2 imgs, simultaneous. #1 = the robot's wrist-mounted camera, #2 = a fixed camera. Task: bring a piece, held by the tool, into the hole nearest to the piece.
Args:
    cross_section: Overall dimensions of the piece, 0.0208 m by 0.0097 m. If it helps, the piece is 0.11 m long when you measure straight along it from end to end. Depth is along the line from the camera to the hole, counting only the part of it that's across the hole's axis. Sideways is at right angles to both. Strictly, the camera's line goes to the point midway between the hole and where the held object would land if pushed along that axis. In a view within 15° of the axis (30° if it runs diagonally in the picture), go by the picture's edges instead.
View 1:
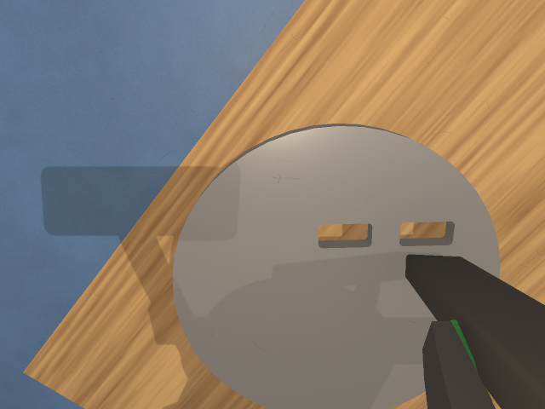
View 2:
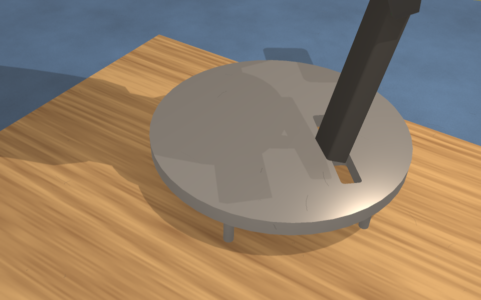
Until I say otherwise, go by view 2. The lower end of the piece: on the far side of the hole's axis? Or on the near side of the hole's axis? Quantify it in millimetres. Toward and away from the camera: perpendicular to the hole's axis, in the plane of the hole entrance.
3.2 mm to the near side
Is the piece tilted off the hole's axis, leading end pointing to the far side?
No
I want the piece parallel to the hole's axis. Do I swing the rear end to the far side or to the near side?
Near side
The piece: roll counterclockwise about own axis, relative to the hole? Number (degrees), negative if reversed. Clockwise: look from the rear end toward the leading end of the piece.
-2
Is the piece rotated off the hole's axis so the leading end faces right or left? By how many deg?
11° left
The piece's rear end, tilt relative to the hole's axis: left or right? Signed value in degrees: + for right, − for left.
11
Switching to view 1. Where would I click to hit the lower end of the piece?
[434, 268]
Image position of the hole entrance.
[426, 234]
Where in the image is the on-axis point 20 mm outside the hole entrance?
[446, 255]
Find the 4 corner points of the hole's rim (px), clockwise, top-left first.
[400, 222], [455, 221], [452, 245], [399, 246]
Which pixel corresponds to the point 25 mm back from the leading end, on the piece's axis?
[451, 283]
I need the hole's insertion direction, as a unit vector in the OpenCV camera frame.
[0.00, -0.31, 0.95]
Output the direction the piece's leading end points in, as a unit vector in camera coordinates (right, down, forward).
[0.16, -0.04, 0.99]
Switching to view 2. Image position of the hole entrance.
[345, 167]
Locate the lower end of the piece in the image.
[330, 149]
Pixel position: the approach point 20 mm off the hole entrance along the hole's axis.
[352, 135]
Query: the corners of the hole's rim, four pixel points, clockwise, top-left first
[328, 154], [348, 152], [362, 182], [341, 184]
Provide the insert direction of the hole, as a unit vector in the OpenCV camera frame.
[-0.03, 0.77, 0.64]
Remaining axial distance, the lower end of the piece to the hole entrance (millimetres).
11.7 mm
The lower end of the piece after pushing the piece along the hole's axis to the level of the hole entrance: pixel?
[326, 168]
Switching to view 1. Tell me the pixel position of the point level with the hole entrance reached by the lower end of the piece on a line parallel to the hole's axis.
[423, 255]
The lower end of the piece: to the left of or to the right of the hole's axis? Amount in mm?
6.4 mm left
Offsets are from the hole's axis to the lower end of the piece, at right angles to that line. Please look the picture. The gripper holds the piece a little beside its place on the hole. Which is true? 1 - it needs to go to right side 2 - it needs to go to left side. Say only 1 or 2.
1
